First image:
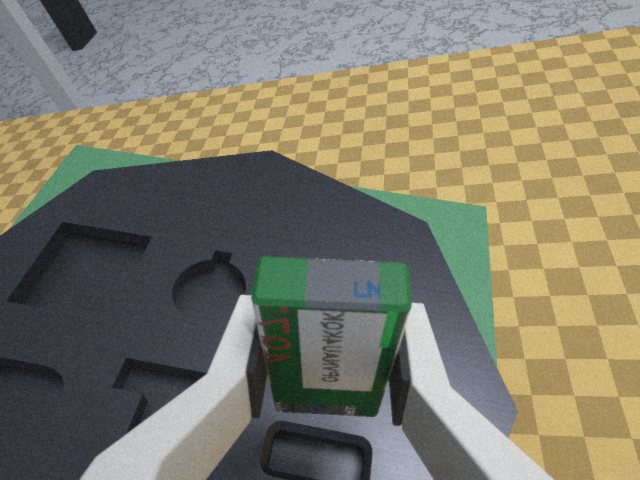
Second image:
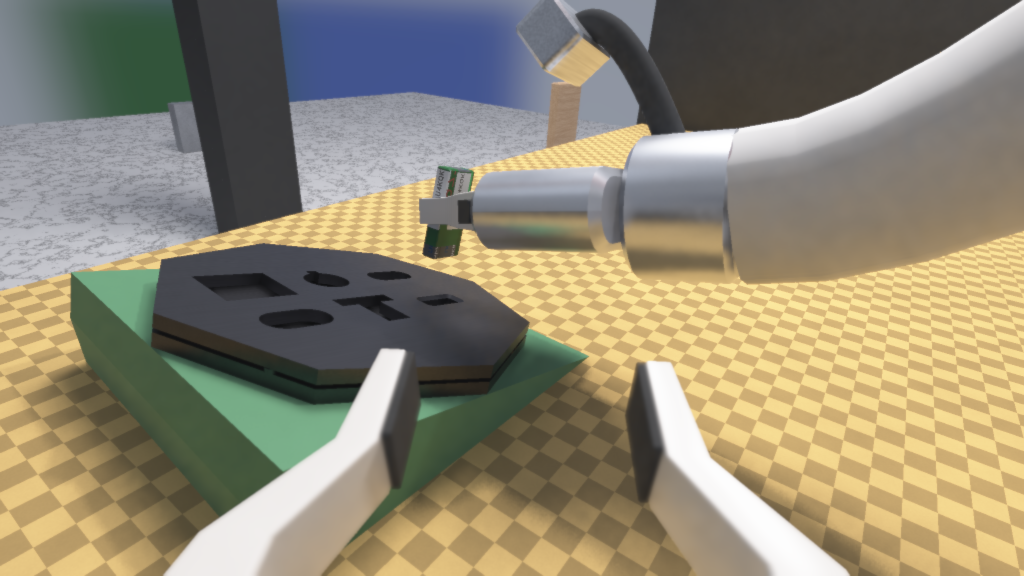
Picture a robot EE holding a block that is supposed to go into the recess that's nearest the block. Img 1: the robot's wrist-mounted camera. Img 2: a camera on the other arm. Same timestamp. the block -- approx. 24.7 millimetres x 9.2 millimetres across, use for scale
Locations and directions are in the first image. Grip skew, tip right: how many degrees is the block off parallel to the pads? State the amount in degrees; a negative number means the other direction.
0

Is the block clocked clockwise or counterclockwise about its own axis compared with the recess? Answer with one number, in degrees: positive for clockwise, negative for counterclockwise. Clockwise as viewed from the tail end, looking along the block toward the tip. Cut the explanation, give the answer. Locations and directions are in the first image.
-7

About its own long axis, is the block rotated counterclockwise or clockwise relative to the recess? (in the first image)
Counterclockwise

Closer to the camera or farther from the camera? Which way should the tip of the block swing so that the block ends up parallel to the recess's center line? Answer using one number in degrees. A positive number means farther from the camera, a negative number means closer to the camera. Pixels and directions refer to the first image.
-1

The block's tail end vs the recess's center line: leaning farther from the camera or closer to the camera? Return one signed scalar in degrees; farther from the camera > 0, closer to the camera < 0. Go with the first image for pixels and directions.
-1

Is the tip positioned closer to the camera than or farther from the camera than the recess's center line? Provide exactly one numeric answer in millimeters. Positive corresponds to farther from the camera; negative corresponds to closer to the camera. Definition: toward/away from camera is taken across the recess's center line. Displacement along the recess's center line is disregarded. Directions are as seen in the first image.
7.3

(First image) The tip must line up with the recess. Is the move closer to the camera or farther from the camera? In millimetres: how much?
Closer, 7.3 mm

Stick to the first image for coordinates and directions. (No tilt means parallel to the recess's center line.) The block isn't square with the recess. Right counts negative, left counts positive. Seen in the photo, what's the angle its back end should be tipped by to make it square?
-2°

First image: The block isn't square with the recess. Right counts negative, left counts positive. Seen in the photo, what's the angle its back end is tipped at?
2°

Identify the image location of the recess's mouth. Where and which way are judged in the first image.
(316, 455)

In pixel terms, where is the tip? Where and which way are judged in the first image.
(327, 396)

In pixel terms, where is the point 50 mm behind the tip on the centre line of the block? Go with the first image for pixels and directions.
(331, 285)

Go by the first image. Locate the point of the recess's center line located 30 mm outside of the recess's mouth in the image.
(321, 419)

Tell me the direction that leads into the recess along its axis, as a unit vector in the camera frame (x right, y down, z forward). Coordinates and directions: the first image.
[-0.04, 0.63, 0.78]

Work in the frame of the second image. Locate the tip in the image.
(440, 255)

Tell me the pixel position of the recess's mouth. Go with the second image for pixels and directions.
(440, 299)

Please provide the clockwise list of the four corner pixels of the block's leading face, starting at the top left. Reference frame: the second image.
(422, 255), (446, 251), (456, 255), (433, 259)

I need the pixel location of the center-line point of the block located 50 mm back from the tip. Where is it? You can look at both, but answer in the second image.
(456, 171)

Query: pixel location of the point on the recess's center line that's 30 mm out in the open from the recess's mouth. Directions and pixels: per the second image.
(450, 251)

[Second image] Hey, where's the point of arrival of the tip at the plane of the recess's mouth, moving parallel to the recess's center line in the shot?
(432, 295)

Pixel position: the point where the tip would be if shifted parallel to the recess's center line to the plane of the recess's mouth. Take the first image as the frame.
(322, 428)

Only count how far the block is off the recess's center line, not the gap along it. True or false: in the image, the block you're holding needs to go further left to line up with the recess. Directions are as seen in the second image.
False

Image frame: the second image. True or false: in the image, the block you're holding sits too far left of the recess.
True
